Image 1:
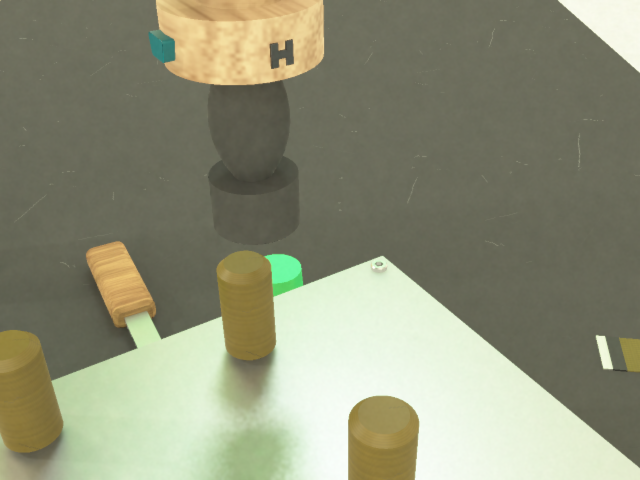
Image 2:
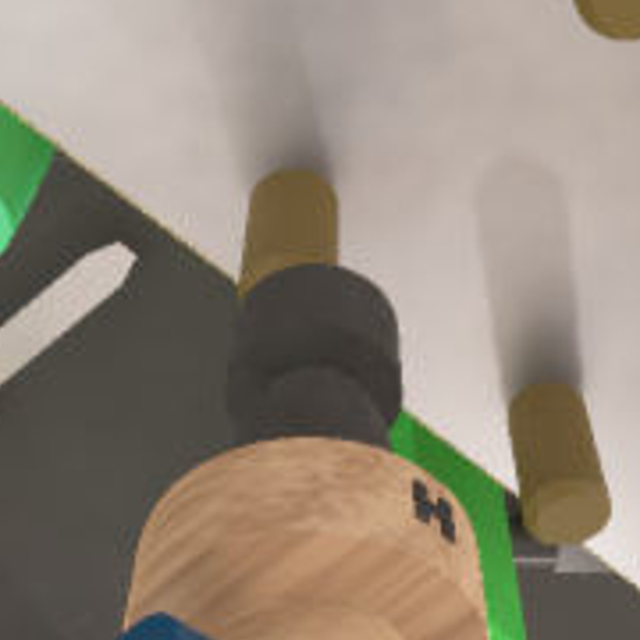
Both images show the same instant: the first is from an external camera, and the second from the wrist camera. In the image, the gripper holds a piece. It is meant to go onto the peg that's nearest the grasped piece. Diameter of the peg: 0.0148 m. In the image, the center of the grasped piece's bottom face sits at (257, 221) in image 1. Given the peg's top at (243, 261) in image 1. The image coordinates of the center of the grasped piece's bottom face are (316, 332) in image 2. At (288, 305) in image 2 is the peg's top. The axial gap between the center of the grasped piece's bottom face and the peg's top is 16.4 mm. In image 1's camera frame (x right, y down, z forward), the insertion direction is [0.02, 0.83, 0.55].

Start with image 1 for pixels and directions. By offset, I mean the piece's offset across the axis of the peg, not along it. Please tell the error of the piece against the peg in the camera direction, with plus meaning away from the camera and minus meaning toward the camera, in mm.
-6 mm

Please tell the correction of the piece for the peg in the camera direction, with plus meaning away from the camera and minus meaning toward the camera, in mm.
+6 mm
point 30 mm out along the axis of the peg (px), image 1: (234, 162)
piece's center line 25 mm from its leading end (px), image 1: (250, 129)
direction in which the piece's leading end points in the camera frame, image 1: [0.02, 0.83, 0.55]
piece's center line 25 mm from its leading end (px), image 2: (312, 456)
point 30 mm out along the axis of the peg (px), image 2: (279, 437)
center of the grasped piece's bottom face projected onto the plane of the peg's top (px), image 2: (317, 266)
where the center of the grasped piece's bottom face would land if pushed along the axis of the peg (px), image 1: (261, 274)

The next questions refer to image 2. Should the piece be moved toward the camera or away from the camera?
away from the camera

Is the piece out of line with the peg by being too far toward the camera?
Yes
